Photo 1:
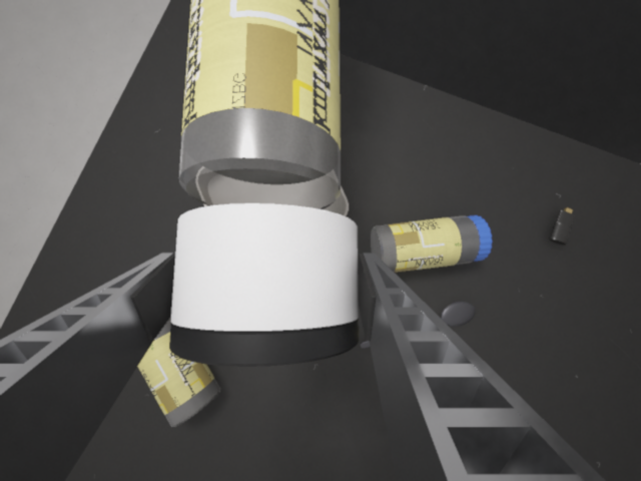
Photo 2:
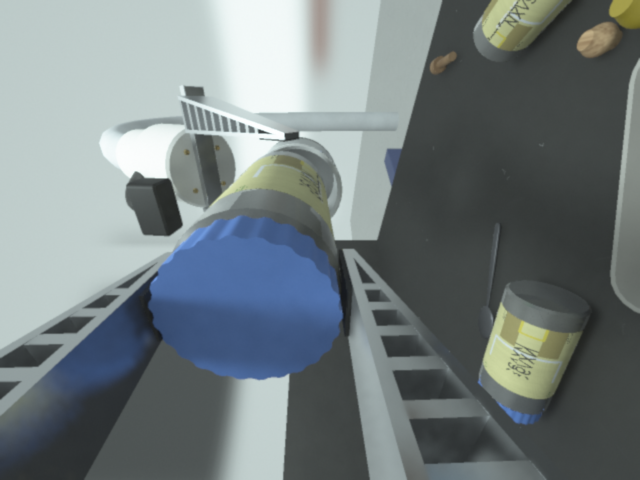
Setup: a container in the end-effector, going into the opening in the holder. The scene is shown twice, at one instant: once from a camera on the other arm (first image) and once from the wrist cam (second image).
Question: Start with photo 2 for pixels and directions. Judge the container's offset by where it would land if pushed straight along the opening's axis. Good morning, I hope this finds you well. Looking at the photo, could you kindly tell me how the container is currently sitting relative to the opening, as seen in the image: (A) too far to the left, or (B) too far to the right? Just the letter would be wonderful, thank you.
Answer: A
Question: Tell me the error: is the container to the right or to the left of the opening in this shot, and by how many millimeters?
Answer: To the left, 7.9 millimeters
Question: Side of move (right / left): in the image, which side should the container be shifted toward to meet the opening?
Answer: Right
